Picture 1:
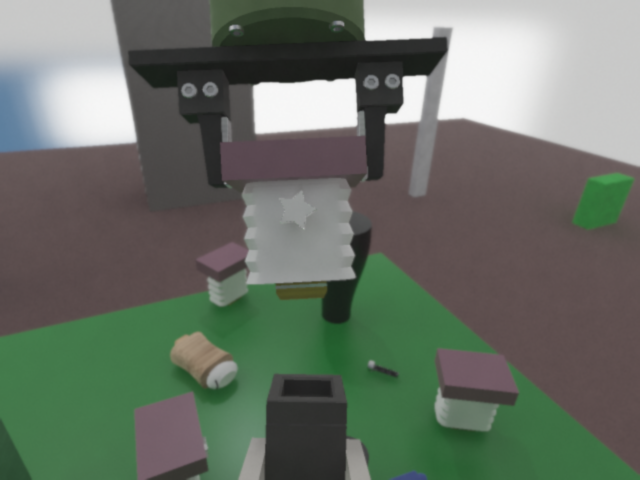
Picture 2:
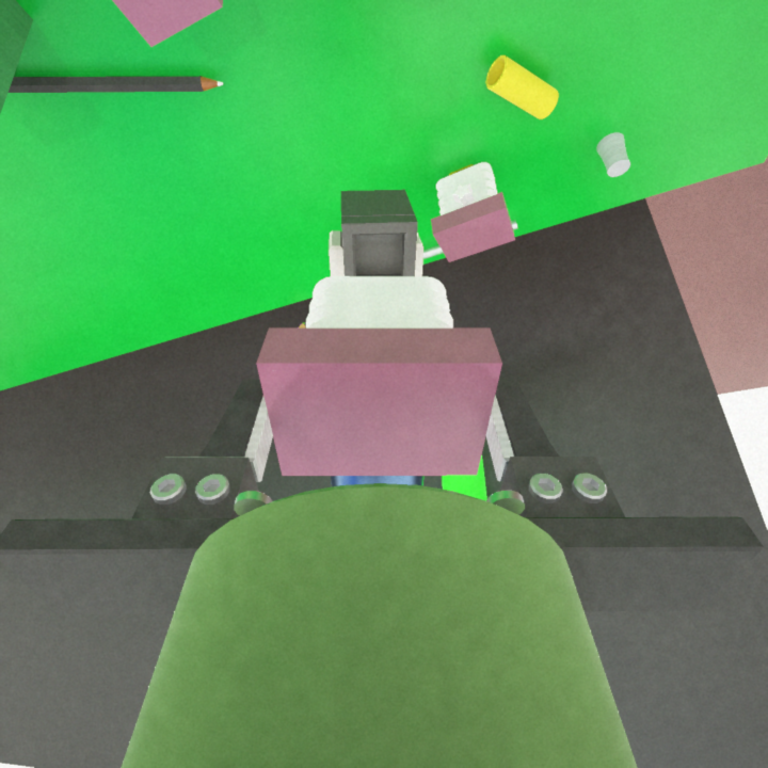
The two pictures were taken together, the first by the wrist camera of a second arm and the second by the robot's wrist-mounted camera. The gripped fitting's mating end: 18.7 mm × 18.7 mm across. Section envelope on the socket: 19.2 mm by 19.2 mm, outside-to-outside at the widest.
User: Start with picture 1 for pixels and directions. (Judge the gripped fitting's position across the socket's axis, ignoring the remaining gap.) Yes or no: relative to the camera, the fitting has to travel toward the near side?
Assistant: Yes

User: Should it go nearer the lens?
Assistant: Yes
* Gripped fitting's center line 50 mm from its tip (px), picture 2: (379,405)
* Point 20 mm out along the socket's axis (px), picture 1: (308,334)
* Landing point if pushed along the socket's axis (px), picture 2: (372,257)

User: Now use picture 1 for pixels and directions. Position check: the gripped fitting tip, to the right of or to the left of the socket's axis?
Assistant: Left
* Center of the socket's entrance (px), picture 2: (379,259)
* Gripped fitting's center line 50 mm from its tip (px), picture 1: (295,168)
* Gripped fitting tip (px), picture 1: (302,296)
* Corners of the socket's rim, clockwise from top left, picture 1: (284,377), (330,378), (333,396), (280,395)

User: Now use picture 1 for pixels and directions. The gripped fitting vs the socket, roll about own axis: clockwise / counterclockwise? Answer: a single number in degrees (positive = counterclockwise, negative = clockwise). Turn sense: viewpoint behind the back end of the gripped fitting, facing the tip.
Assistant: 0
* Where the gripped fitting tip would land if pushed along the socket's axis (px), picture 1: (300,385)
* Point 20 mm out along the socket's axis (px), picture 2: (384,283)
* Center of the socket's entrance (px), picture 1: (307,386)
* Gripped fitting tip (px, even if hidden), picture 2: (379,302)

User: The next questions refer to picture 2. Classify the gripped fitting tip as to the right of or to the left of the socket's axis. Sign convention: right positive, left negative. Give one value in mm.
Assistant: -2.6

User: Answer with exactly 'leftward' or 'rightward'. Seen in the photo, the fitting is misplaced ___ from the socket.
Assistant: leftward
